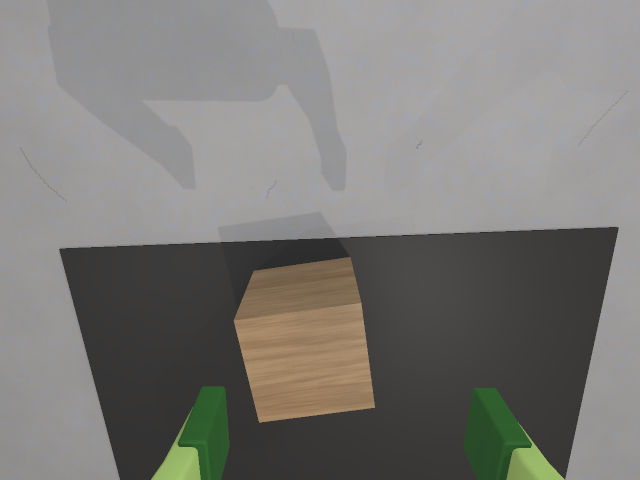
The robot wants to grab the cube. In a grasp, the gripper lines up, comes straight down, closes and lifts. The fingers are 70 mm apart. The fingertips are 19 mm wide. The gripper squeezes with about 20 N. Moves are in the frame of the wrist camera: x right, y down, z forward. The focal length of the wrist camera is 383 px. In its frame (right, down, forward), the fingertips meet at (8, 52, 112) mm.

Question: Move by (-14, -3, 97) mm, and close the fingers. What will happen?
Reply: It's held firmly, and lifts cleanly.

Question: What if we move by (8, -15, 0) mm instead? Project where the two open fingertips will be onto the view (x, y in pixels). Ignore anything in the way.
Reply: (254, 366) and (493, 368)

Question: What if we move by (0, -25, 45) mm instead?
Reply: (254, 306) and (425, 307)

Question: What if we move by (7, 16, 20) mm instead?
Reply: (263, 436) and (466, 436)

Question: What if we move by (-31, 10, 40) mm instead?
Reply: (174, 396) and (350, 397)

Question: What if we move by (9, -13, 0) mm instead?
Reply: (259, 371) and (498, 373)

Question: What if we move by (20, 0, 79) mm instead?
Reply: (305, 344) and (445, 344)
